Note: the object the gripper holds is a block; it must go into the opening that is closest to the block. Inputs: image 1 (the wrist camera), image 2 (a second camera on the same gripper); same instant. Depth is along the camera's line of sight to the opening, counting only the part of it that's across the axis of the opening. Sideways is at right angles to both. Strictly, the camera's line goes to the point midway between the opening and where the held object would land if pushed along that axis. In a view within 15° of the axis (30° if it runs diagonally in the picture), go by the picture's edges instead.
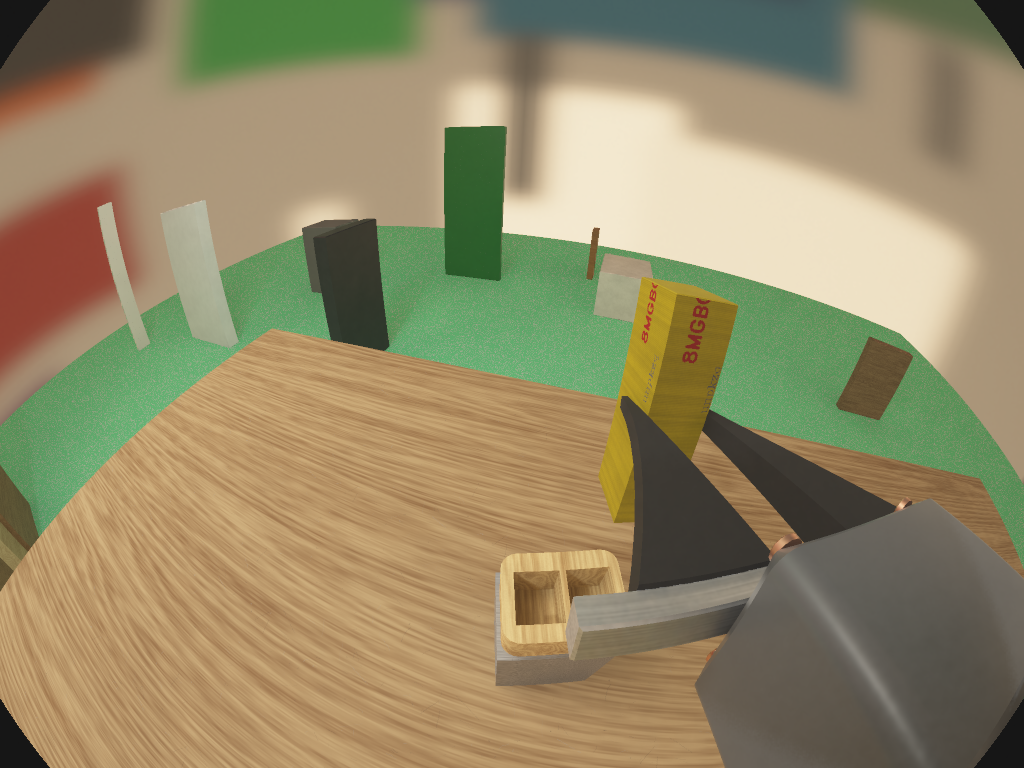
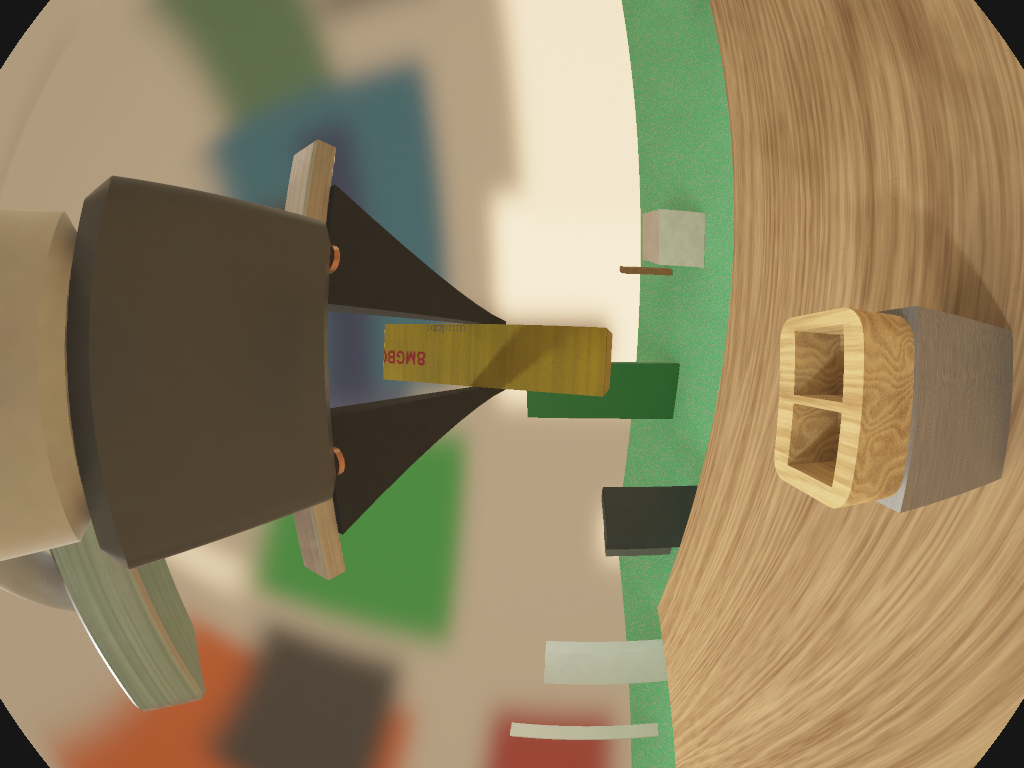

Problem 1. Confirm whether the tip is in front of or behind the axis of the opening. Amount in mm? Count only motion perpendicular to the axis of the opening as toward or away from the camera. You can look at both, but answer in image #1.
3.7 mm behind
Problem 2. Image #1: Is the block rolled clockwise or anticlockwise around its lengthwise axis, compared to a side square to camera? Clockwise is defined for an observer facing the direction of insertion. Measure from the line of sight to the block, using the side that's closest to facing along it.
Anticlockwise
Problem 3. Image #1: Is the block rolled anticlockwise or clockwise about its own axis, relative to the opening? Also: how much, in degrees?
1 degree clockwise
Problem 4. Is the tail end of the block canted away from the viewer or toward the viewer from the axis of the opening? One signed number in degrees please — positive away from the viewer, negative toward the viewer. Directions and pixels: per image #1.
10
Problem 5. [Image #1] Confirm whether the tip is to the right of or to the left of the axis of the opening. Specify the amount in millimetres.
4.2 mm left
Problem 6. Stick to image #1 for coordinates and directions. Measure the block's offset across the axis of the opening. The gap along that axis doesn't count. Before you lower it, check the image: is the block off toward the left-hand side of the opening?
Yes
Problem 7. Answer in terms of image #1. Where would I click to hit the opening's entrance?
(592, 593)
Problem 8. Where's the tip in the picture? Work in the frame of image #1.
(630, 498)
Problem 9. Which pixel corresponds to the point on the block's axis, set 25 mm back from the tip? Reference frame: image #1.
(647, 446)
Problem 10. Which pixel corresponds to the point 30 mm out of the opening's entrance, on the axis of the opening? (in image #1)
(605, 570)
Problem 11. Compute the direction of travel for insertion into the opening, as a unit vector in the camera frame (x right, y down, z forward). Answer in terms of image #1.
[-0.05, 0.82, 0.58]
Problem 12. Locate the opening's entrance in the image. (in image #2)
(817, 363)
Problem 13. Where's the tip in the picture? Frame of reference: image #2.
(608, 361)
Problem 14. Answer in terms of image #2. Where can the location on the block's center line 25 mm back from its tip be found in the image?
(538, 357)
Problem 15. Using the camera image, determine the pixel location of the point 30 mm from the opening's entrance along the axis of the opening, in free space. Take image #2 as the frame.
(754, 360)
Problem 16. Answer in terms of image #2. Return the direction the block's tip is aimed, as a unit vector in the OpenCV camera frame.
[0.95, 0.07, -0.31]
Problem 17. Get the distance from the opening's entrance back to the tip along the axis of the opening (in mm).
83.2
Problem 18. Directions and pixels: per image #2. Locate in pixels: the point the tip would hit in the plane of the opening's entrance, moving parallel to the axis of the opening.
(809, 366)
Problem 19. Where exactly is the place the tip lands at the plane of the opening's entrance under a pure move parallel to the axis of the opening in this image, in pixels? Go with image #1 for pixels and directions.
(588, 585)
